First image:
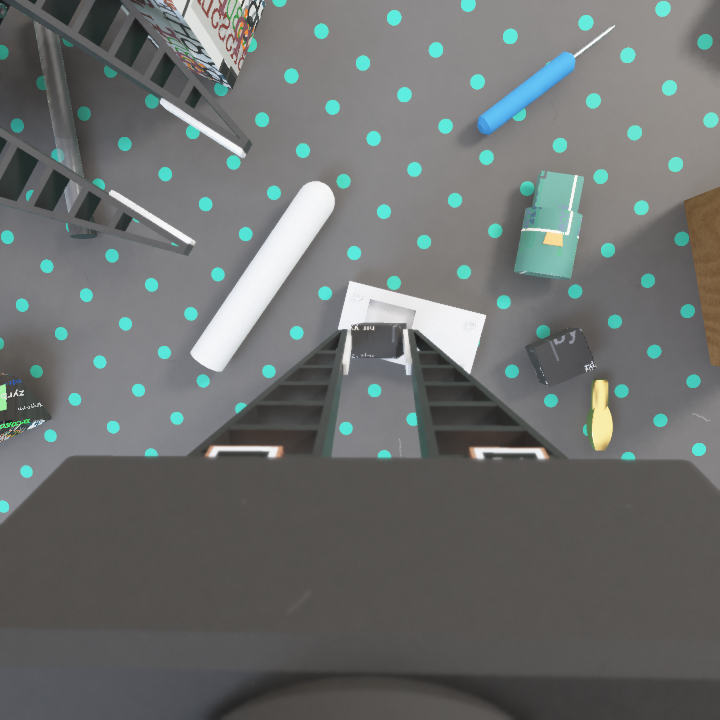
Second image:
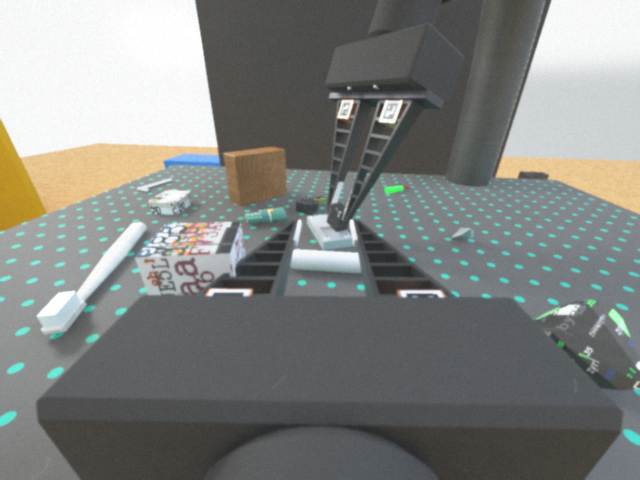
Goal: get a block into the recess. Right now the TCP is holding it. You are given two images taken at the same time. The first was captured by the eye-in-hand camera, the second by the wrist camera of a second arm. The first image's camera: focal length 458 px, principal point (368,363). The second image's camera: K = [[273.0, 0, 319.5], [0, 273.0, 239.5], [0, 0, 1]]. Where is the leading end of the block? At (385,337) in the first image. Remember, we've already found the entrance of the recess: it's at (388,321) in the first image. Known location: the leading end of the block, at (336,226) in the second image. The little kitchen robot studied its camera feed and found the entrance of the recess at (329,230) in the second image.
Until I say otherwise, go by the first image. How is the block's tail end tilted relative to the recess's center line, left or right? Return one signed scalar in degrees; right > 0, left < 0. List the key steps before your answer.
Leading end at (385,337)
20 mm back along its center line: (375,341)
If it were straight, that would be at (384,339)
The difference has a component of 9.8 px left
At about 2.51 px/mm, that's 9.8 / 2.51 = 3.9 mm
Its tail end leans asin(3.9 / 20) = 11° that way, so its leading end points right
Answer: -11
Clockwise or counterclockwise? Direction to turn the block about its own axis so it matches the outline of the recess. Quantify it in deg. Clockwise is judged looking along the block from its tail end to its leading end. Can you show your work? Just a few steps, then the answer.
Across its leading end, its midline runs from (385,351) to (385,323)
Matched to the recess, that would run from (381,350) to (388,324)
So it's rolled about 14° counterclockwise
Answer: Clockwise, 14 degrees
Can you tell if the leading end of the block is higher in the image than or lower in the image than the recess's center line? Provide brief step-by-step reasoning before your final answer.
Leading end at (385,337), recess at (388,321)
Gap along the axis ≈ 3.8 mm
Pushed straight in, it lands at (385,337)
Its miss has a component of 15.5 px down in the image
Scale that way ≈ 2.24 px/mm
Offset = 15.5 / 2.24 = 6.9 mm
Answer: Lower
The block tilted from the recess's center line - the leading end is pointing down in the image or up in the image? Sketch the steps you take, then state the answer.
Leading end at (385,337)
20 mm back along its center line: (375,341)
If it were straight, that would be at (384,339)
The difference has a component of 1.6 px down in the image
At about 2.51 px/mm, that's 1.6 / 2.51 = 0.6 mm
Its tail end leans asin(0.6 / 20) = 2° that way, so its leading end points up in the image
Answer: Up
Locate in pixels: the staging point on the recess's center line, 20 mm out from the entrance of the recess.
(388,322)
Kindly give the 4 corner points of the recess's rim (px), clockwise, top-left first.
(370,298), (416,310), (407,344), (361,332)
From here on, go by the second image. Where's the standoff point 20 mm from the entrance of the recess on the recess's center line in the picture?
(330,212)
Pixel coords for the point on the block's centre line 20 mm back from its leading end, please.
(340,209)
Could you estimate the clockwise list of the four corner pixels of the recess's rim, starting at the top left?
(319,227), (333,225), (340,234), (325,236)
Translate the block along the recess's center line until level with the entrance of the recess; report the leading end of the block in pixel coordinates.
(336,229)
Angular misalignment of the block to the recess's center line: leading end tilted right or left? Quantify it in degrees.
Left, 8 degrees
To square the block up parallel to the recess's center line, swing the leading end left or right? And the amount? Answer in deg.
Right, 8 degrees
